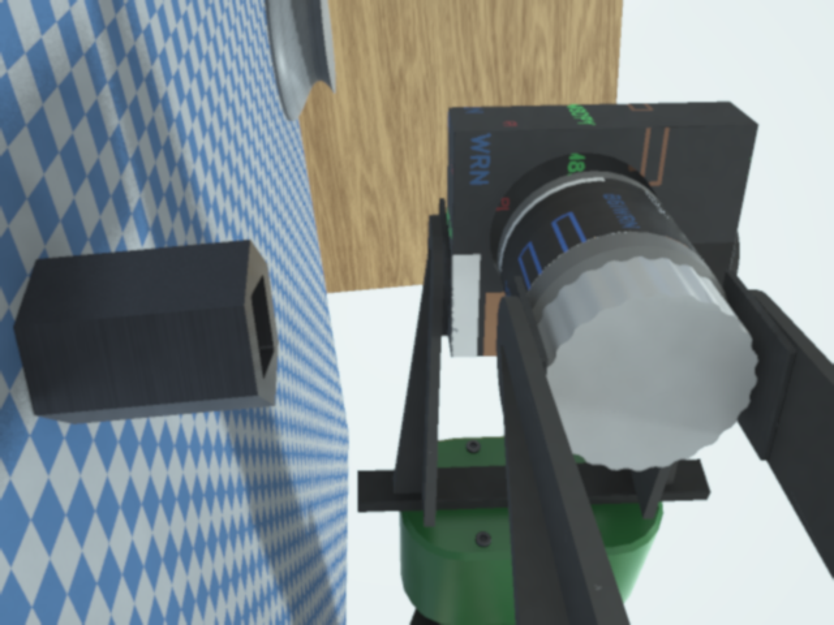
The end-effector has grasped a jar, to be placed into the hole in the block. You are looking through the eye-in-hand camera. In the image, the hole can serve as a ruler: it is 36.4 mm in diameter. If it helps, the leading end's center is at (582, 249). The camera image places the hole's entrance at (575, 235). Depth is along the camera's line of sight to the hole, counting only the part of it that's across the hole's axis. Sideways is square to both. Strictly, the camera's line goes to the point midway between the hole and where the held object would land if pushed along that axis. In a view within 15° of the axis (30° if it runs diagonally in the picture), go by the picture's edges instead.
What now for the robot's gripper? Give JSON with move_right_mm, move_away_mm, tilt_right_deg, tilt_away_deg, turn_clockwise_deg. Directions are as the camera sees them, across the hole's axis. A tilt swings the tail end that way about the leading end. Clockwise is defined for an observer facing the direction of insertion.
{"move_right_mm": 0.0, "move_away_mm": 0.0, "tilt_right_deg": 0, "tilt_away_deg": 0, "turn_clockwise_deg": 0}
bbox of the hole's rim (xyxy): [490, 153, 661, 309]
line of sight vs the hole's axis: 28°
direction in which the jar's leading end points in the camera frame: [-0.04, -0.51, 0.86]
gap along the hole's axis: 6.7 mm
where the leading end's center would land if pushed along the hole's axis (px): (575, 235)
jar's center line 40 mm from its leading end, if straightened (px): (634, 356)
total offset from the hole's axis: 0.0 mm
